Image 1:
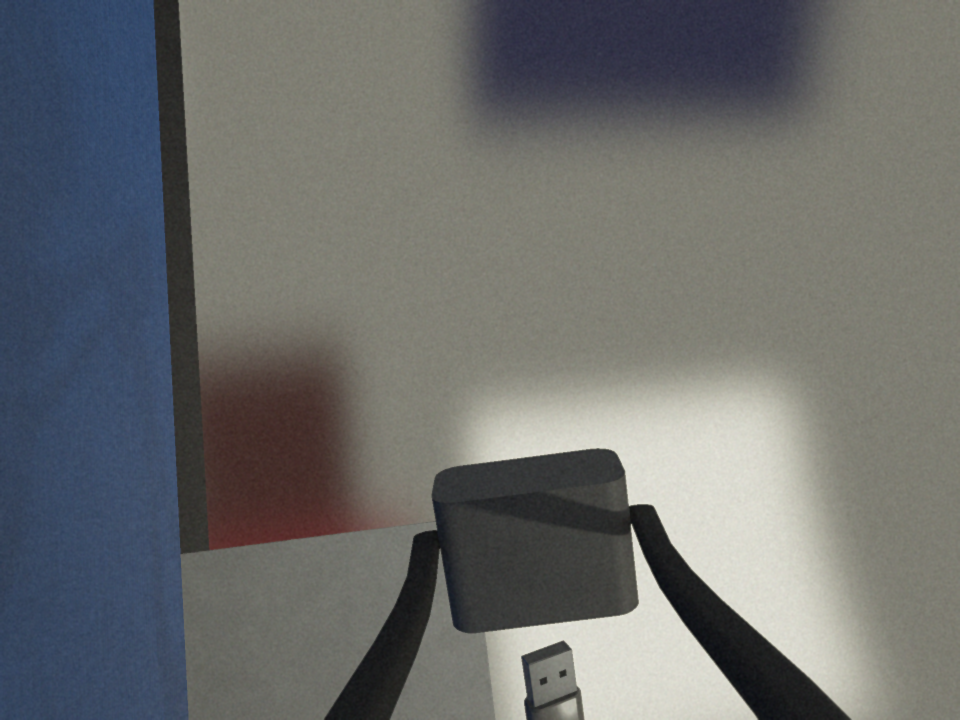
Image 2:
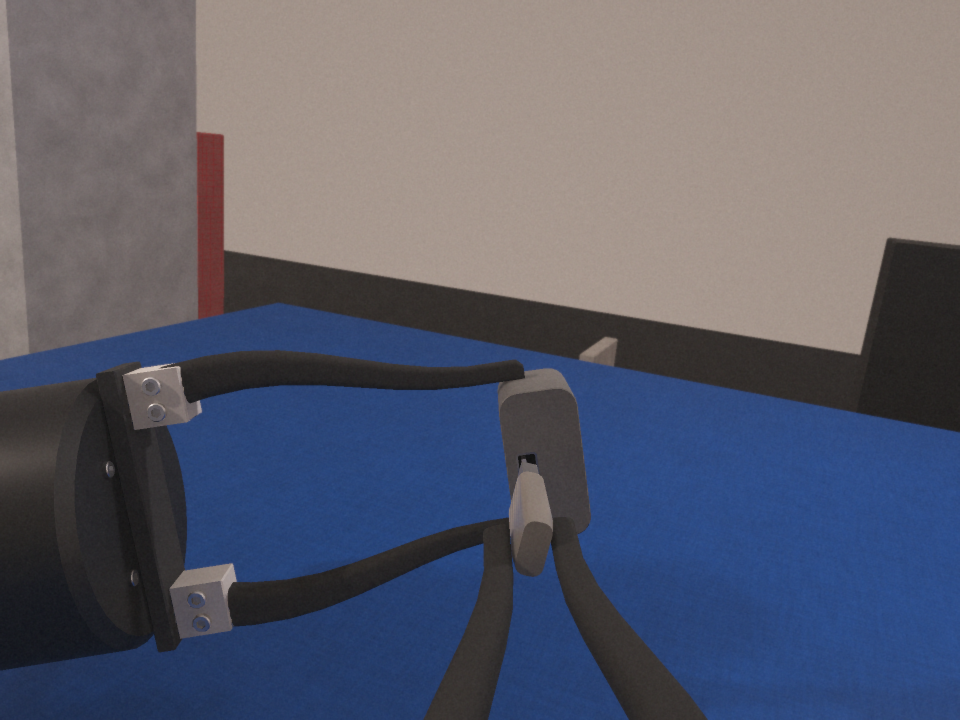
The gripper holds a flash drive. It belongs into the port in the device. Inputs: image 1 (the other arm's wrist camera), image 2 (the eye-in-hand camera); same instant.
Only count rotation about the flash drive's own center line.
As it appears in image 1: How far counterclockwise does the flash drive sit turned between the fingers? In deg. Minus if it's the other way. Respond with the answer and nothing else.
22
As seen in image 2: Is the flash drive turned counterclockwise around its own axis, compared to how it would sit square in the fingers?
No
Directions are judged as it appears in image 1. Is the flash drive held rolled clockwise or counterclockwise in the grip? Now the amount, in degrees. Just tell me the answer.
Counterclockwise, 22°
